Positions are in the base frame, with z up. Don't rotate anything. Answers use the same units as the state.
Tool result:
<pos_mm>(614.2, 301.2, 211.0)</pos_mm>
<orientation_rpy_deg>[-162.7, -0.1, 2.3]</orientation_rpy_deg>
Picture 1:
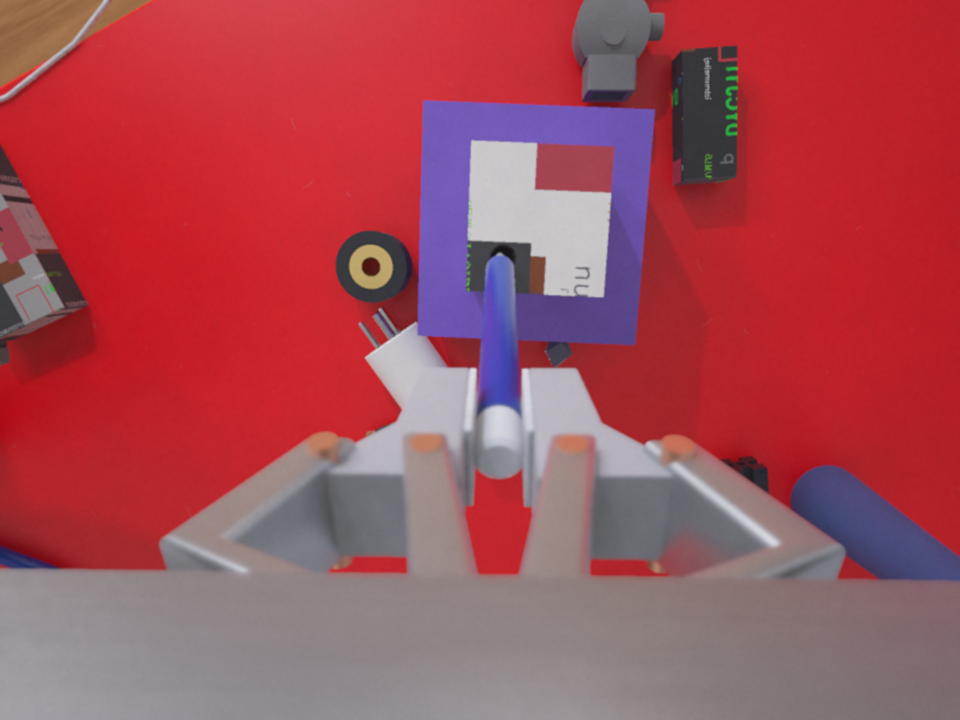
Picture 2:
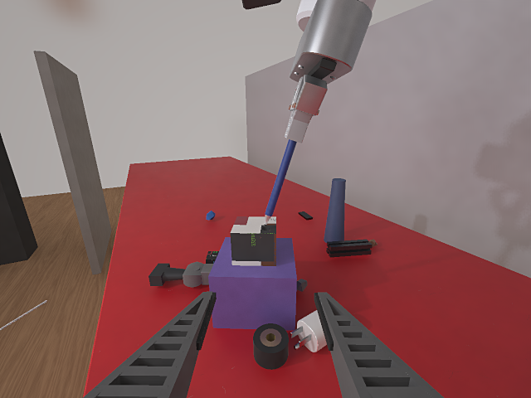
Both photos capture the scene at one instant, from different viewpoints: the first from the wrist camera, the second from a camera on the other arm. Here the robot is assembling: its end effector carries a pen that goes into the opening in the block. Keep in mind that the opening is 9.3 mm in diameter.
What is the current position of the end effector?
(614.2, 301.2, 211.0)
